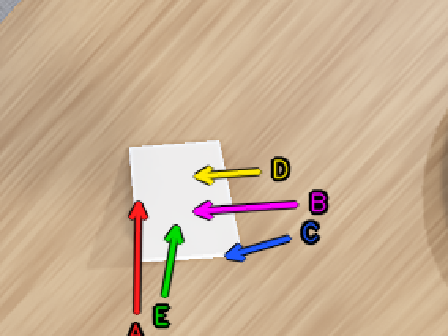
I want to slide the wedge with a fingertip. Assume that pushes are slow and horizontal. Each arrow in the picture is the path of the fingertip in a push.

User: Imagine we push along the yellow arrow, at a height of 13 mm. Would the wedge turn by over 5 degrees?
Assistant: Yes

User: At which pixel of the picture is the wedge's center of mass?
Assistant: [181, 211]

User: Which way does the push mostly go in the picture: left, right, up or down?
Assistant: left

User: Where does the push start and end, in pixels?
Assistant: From [258, 171] to [197, 176]
